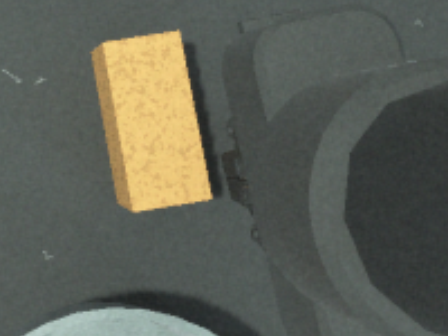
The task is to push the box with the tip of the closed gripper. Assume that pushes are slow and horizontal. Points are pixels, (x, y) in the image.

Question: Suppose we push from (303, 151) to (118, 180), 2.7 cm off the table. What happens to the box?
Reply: It slides, and turns clockwise by about 55° (seen from above).
